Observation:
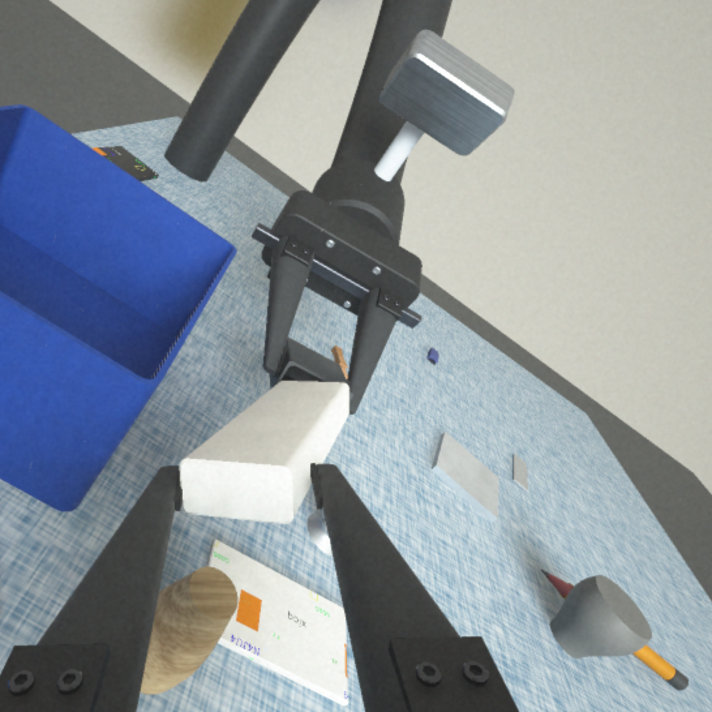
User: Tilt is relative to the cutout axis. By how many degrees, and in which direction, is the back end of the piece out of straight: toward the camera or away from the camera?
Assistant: 13°, toward the camera
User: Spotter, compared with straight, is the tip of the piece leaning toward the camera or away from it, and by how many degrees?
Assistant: Away from the camera, 13°
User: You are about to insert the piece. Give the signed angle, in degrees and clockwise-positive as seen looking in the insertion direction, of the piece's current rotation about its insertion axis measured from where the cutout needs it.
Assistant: -32°
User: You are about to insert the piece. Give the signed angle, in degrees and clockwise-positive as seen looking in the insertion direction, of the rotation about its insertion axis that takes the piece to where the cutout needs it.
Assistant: +32°
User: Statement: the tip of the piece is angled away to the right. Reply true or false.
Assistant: true
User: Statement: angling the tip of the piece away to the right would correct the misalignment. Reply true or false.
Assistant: false
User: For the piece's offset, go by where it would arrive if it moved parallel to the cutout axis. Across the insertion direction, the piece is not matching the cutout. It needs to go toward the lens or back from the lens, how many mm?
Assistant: Back from the lens, 2.2 mm.
